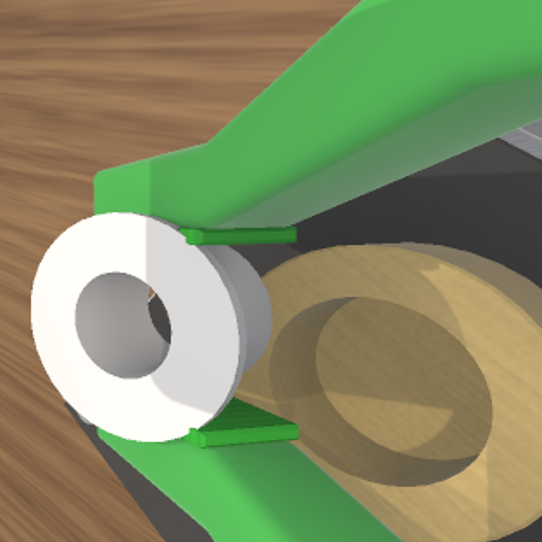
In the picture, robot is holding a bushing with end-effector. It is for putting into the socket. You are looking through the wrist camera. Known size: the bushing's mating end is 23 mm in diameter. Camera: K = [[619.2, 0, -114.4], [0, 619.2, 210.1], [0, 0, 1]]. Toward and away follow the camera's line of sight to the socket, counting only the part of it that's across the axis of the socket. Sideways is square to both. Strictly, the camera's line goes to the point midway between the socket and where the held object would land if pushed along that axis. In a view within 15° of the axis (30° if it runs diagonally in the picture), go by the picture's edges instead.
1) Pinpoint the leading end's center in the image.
x=191, y=308
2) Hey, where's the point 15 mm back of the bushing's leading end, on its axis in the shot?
x=139, y=320
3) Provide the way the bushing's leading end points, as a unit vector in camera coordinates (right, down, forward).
[0.79, -0.02, 0.61]
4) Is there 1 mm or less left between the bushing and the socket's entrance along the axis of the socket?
Yes
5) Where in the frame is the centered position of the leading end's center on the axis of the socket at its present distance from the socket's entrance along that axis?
x=364, y=390
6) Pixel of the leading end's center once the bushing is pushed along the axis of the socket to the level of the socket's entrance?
x=194, y=307
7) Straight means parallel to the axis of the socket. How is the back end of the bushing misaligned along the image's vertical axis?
Tilted down
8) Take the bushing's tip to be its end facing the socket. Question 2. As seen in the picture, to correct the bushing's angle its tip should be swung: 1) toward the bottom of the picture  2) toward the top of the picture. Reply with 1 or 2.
1
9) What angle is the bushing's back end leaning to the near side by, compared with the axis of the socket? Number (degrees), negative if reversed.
2
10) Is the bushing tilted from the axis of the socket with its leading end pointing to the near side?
No
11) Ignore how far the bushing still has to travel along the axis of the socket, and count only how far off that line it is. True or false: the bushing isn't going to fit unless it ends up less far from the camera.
True
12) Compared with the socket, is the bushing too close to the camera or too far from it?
Too far
